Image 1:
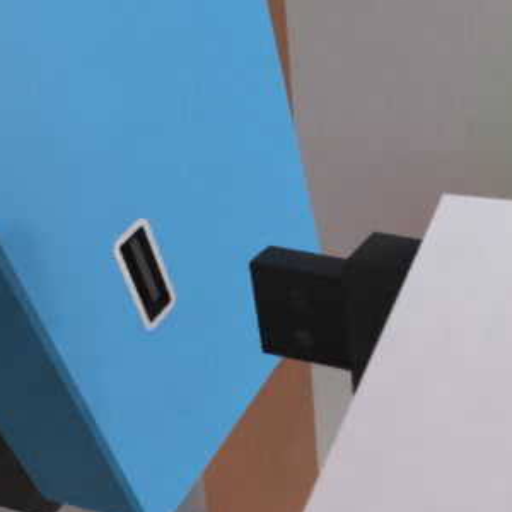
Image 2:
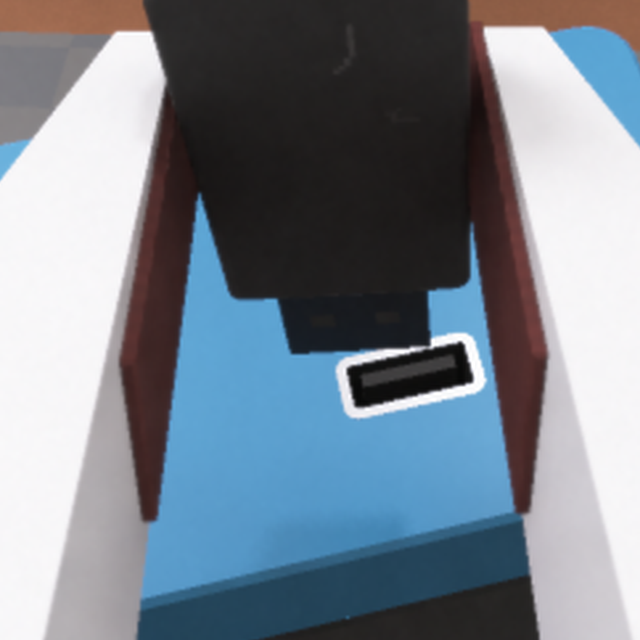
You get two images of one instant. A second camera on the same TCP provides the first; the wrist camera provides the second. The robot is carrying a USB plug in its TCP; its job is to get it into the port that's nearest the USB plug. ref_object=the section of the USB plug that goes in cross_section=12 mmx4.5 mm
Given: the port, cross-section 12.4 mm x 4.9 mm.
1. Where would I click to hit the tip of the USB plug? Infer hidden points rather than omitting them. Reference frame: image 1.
[264, 299]

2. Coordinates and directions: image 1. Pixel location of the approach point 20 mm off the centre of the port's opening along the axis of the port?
[289, 302]

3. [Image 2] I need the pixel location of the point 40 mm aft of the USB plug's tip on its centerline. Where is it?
[313, 11]

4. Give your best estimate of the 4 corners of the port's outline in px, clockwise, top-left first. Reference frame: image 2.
[345, 367], [463, 340], [476, 383], [354, 410]

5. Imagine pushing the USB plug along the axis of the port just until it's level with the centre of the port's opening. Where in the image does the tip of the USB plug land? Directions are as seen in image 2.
[374, 430]

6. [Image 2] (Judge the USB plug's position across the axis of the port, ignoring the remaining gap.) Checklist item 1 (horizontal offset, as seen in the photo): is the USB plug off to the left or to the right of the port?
Left

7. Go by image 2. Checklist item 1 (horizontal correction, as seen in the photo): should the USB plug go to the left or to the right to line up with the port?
Right

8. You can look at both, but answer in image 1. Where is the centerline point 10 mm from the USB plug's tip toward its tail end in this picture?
[345, 315]

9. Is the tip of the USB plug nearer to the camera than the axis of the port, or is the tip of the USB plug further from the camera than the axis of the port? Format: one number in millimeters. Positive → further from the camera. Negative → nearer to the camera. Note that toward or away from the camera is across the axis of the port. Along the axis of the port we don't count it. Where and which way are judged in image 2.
-5.5

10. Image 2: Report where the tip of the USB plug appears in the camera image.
[359, 328]

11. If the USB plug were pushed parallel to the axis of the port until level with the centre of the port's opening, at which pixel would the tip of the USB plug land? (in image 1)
[109, 269]

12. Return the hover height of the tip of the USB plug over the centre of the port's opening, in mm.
20.5 mm

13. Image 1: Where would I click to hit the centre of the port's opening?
[146, 275]

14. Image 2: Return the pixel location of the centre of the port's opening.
[410, 375]

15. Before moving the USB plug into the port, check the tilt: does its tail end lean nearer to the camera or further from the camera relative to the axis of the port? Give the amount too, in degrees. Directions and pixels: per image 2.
0°

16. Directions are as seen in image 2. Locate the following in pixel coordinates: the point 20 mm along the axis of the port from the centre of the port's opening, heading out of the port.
[401, 271]

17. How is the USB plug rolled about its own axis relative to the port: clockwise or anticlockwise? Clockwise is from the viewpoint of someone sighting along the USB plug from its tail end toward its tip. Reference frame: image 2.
Clockwise

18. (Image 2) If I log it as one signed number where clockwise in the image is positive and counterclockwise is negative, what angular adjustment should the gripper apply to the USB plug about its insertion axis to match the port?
-11°
